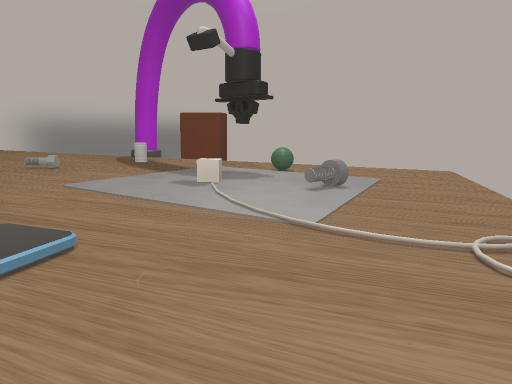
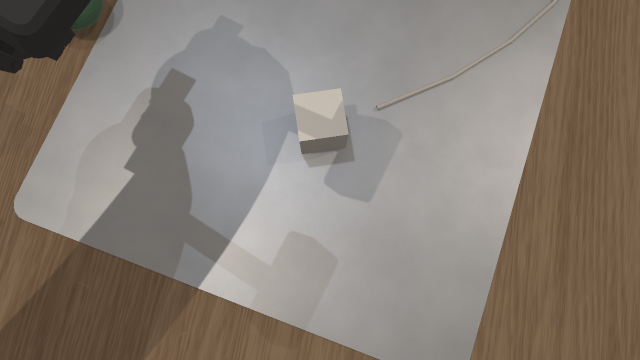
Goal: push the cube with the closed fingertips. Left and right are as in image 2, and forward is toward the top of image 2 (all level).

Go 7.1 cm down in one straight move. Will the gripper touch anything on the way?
No
